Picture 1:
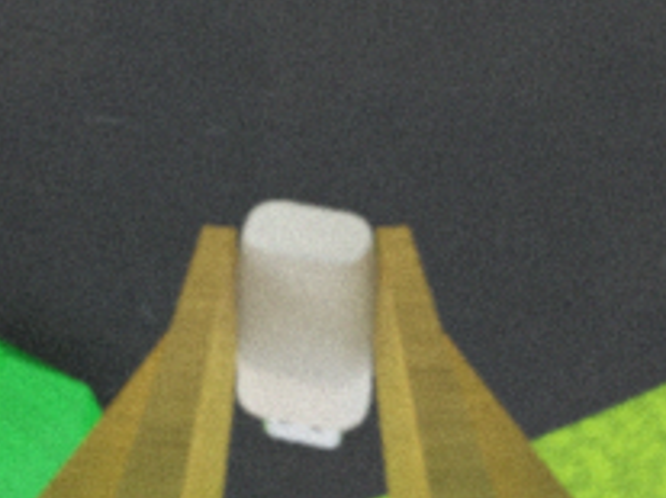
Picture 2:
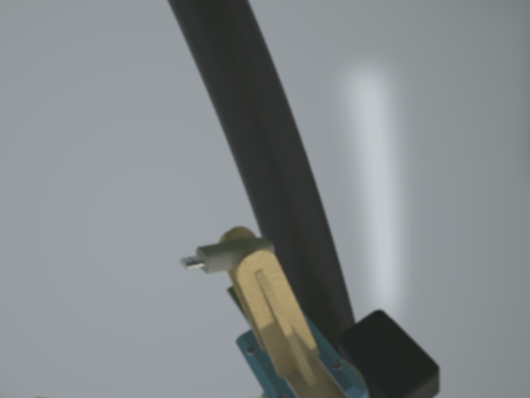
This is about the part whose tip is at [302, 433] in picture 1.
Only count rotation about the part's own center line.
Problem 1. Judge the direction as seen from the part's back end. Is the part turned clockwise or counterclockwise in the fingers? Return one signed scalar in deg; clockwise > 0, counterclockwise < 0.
14
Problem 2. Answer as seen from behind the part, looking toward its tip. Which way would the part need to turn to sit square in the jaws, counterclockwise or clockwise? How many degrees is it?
14 degrees counterclockwise
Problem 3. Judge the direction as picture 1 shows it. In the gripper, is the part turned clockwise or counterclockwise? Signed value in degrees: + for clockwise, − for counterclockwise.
14
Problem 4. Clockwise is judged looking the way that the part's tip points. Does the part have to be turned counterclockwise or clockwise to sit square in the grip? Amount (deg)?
14 degrees counterclockwise
